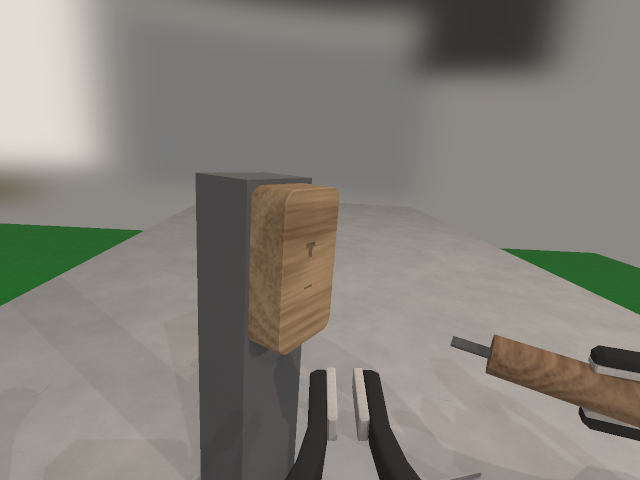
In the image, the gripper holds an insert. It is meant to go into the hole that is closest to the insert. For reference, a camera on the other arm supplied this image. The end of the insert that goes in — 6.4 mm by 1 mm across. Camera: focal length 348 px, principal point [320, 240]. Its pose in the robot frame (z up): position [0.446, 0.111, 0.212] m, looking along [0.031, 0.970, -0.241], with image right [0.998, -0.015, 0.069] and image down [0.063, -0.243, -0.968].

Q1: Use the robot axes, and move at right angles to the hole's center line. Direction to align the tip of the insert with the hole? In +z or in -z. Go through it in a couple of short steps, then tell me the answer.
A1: Move down in the image ≈ -2.5 mm, along [-0.25, -0.37, -0.90]
Move away from the camera ≈ -1.0 mm, along [0.51, 0.74, -0.44]
z: -2.5 × -0.9 + -1.0 × -0.44 = 2.7 mm
Answer: +z

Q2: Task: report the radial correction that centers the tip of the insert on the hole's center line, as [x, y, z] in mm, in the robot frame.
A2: [0.1, 0.2, 2.7]

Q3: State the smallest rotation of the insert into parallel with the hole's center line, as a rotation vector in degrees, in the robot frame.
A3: [-2, -2, -6]

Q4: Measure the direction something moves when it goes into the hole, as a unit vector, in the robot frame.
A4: [-0.82, 0.57, 0.00]

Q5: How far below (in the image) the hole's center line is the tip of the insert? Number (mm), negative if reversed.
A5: 2.5

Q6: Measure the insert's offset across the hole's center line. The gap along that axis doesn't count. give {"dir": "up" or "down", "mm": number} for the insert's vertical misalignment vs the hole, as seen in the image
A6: {"dir": "down", "mm": 2.5}

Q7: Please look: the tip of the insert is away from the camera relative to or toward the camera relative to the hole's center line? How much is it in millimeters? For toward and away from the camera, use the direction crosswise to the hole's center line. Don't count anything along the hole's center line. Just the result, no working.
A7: Away, 1.0 mm

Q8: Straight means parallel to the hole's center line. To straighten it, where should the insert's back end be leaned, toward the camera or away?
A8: It should be leaned toward the camera.

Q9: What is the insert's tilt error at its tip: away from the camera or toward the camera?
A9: The tip is off by 7° toward the camera.

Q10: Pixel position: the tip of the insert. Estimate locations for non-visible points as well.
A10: [451, 340]

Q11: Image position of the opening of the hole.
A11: [308, 287]

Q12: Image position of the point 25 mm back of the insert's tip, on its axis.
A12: [524, 364]

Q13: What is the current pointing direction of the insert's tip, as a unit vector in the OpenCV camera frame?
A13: [-0.88, -0.22, 0.43]

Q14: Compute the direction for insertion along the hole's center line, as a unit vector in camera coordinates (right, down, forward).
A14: [-0.83, -0.19, 0.53]

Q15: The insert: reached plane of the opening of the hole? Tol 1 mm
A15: No

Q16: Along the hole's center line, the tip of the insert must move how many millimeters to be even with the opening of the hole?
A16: 69.3 mm

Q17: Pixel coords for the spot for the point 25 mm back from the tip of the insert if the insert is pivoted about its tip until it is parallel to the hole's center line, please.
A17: [525, 365]

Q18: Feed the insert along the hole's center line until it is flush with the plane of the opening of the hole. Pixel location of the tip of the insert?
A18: [307, 292]

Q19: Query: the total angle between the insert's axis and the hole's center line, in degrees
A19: 7°
